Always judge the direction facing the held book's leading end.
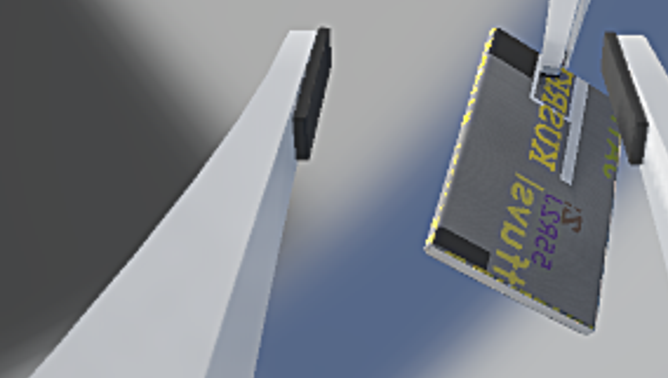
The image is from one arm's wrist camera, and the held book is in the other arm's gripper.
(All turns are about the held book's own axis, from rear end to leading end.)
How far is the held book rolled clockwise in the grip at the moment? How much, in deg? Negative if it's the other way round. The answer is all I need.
30
